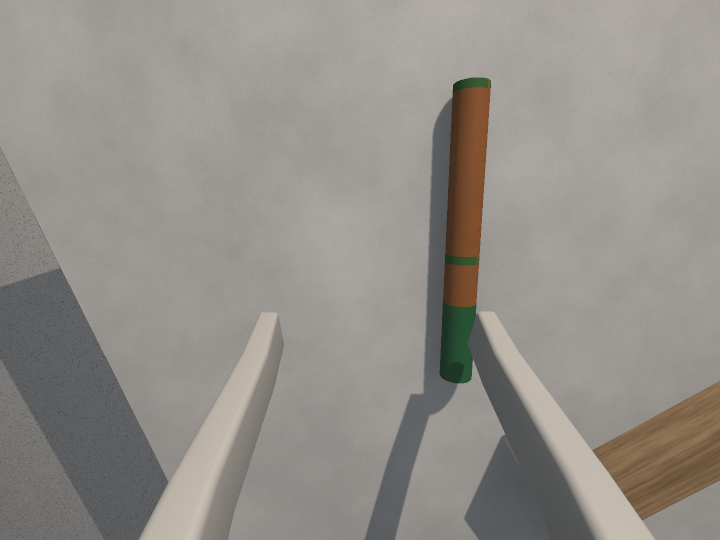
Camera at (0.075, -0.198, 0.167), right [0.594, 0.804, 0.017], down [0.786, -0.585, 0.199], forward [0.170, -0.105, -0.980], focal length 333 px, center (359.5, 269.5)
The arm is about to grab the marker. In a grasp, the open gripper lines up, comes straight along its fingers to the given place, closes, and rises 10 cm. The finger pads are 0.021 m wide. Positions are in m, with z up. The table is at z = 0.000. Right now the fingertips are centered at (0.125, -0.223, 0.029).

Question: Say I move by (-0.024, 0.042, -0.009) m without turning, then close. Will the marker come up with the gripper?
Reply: No.

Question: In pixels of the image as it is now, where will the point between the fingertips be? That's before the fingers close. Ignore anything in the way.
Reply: (419, 226)
